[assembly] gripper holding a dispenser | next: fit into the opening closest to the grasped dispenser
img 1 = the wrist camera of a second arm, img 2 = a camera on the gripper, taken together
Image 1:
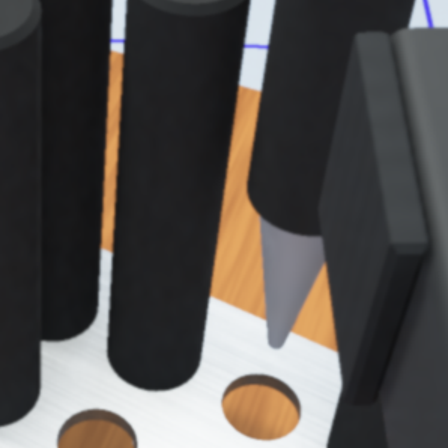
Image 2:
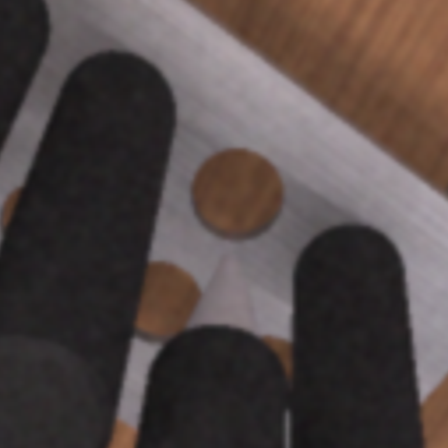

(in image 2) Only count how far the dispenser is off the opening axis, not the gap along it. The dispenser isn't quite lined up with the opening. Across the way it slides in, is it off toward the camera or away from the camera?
away
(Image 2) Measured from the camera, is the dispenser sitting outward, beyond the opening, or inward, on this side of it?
Outward
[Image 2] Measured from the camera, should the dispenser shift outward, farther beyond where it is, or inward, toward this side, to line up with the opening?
Inward
